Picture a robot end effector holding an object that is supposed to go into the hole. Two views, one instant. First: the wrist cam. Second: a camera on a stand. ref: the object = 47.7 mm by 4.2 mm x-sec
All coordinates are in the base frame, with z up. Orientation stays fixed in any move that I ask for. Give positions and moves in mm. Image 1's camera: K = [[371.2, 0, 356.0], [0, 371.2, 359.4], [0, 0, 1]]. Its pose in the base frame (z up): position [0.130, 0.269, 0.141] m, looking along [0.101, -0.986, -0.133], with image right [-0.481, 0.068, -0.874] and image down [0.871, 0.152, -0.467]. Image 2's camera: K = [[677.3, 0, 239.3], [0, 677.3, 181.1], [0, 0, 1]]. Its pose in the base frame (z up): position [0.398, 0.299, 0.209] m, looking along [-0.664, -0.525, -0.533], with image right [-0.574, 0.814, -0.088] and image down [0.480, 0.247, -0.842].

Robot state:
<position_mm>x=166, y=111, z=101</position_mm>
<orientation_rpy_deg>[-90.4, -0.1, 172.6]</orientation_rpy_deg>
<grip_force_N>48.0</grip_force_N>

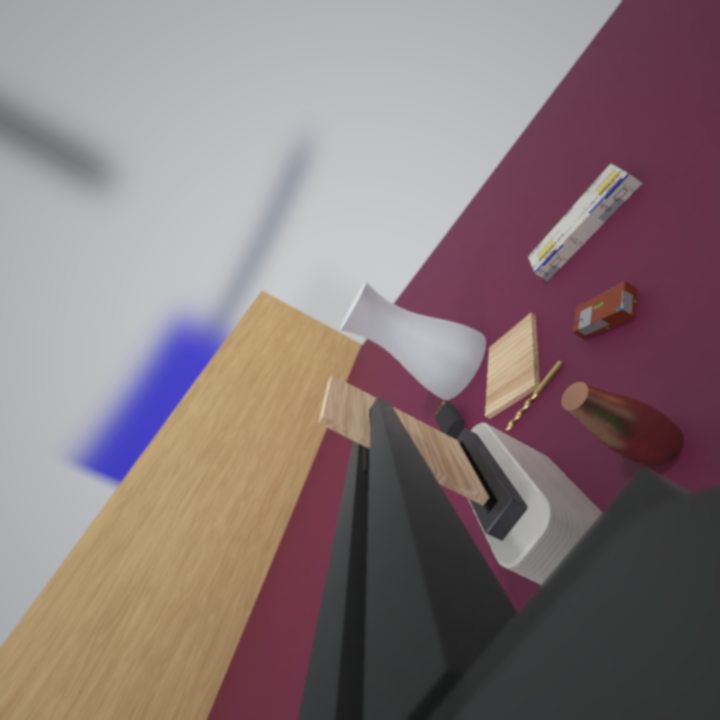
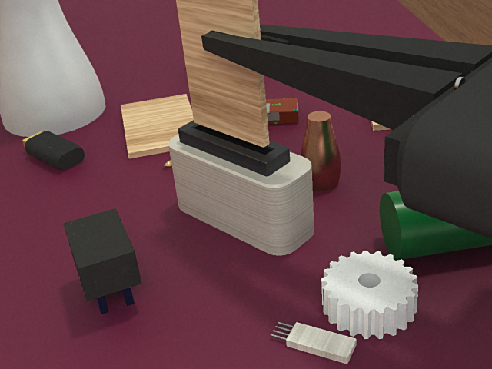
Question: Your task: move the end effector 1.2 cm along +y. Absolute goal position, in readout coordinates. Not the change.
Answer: x=166, y=123, z=101
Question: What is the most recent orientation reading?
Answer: [-90.4, -0.1, 172.6]
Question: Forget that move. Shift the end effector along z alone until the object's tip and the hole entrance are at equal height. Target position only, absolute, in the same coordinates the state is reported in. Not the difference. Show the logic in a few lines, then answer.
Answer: Now at x=166, y=111, z=101
Move by x=0, y=0, z=-2
x: 166 + 0 = 166
y: 111 + 0 = 111
z: 101 - 2 = 99
So: x=166, y=111, z=99
